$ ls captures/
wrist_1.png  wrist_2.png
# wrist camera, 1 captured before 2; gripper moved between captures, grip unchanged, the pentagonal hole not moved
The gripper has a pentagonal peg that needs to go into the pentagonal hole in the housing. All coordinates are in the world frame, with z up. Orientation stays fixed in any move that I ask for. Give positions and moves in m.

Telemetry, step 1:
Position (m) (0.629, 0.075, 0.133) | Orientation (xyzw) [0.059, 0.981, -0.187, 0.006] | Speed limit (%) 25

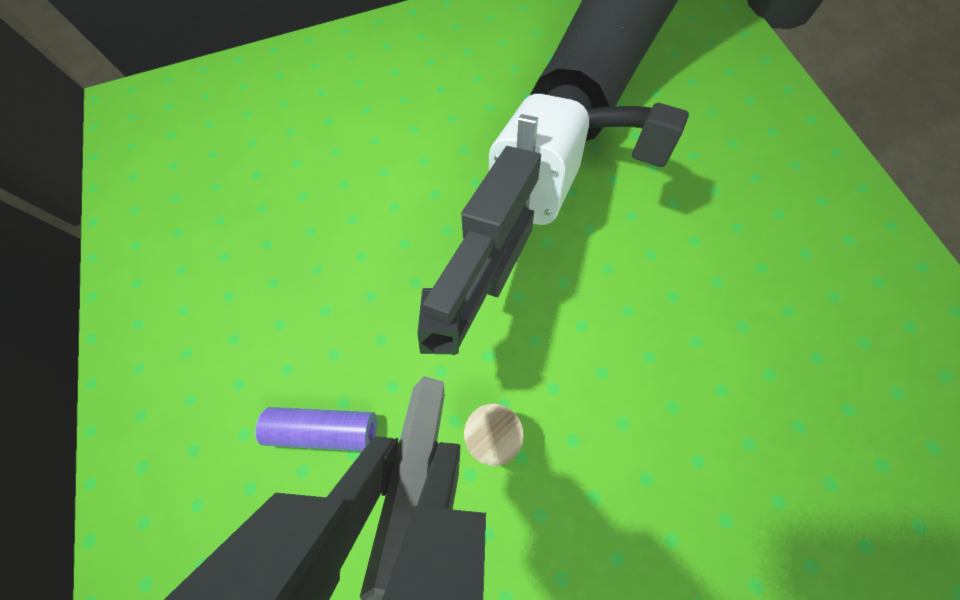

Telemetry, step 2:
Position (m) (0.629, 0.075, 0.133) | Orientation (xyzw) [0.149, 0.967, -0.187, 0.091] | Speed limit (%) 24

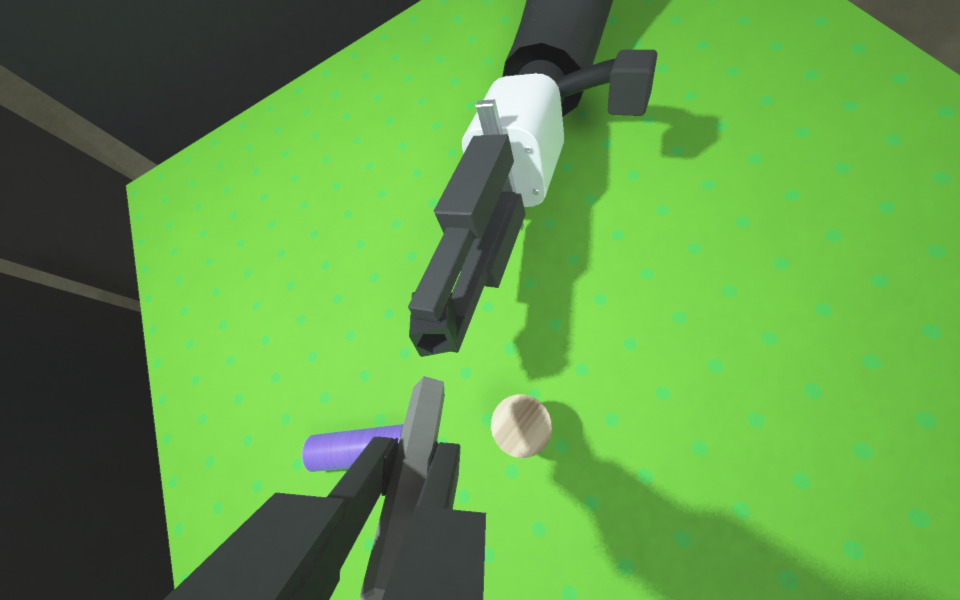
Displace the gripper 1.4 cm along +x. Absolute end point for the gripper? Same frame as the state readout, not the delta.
(0.643, 0.075, 0.133)
